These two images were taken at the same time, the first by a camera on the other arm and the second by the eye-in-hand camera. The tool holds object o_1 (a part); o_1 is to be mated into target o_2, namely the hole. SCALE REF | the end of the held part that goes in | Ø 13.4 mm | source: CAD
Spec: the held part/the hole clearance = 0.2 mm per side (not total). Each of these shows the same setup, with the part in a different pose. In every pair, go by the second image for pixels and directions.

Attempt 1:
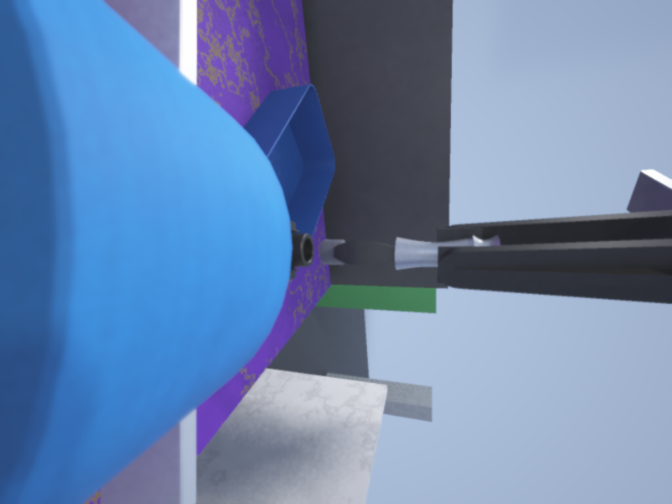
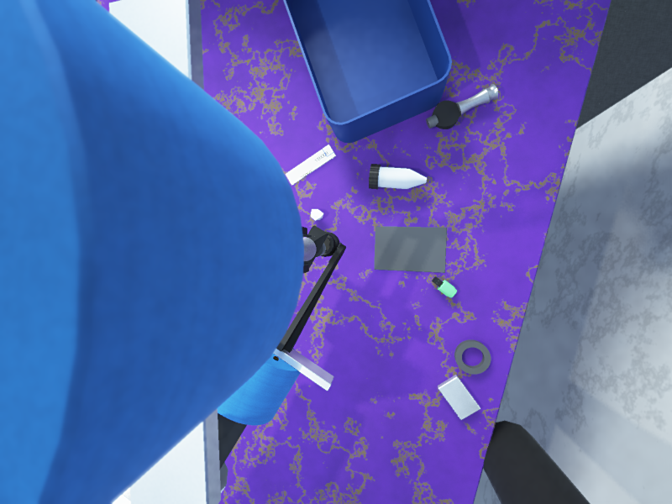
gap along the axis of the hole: 11 mm

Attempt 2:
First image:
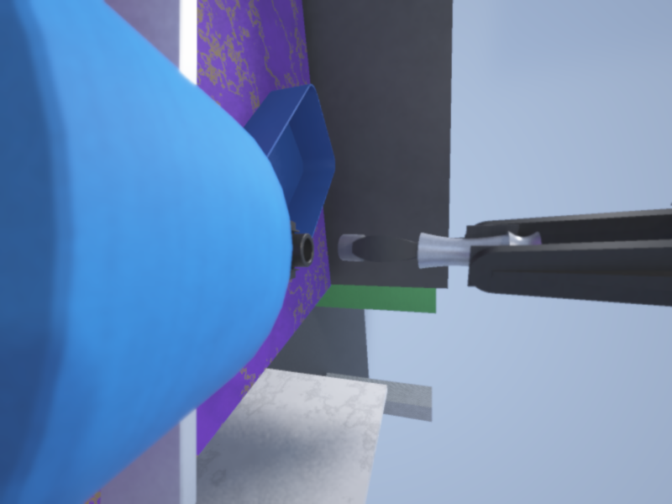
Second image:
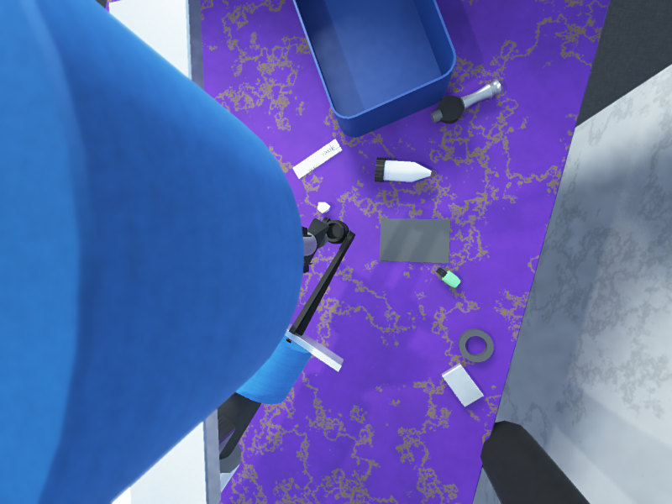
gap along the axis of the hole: 23 mm

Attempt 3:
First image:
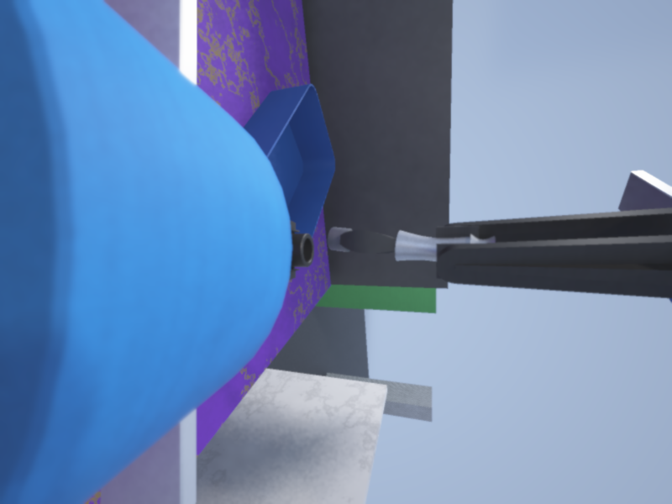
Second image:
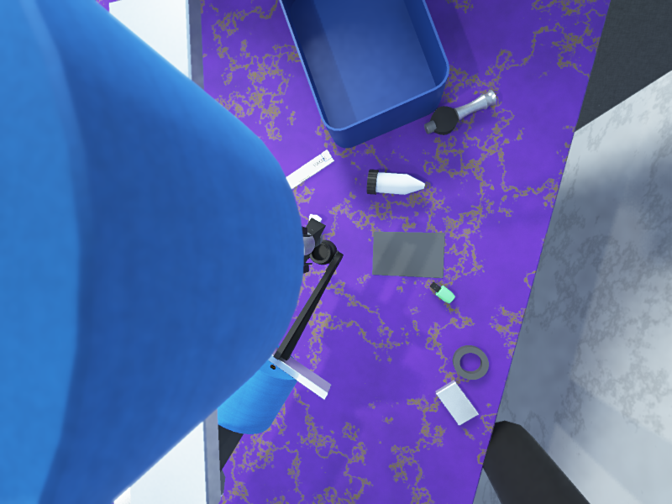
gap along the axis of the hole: 11 mm
